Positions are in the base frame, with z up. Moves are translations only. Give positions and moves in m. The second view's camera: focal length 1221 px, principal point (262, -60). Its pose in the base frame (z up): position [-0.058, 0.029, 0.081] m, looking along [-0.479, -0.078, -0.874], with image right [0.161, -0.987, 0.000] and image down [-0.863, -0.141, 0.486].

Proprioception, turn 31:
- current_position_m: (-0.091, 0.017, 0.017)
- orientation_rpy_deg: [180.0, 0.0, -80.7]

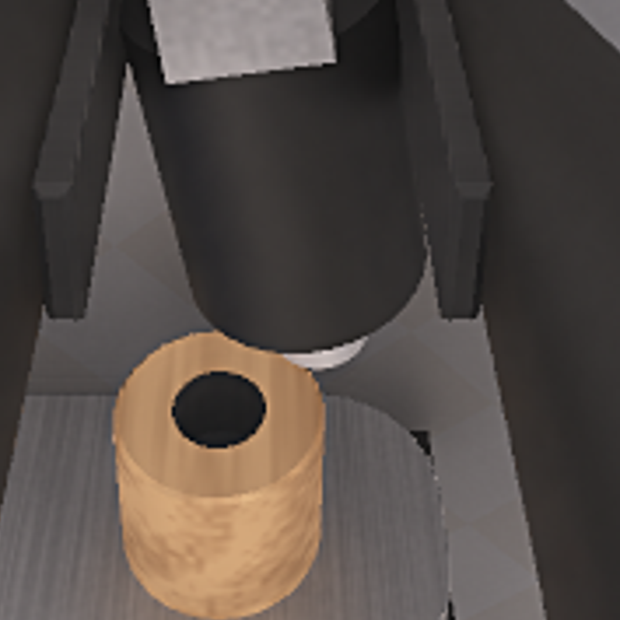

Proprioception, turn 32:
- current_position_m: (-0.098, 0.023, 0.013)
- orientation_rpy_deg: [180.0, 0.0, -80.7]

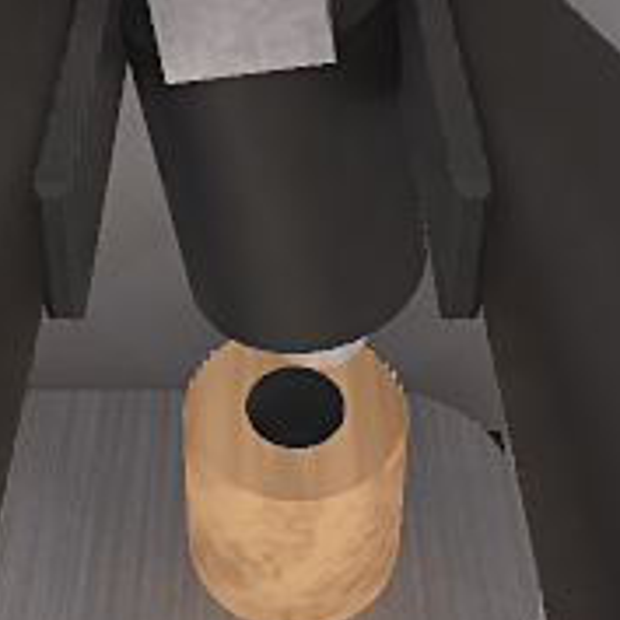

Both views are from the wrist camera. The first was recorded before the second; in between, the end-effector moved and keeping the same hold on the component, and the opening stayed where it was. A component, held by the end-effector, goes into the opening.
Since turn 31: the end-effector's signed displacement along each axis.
(-0.007, 0.006, -0.004)
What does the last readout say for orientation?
[180.0, 0.0, -80.7]
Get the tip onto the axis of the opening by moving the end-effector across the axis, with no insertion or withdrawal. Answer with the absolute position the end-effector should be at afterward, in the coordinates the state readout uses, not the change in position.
(-0.098, 0.025, 0.012)
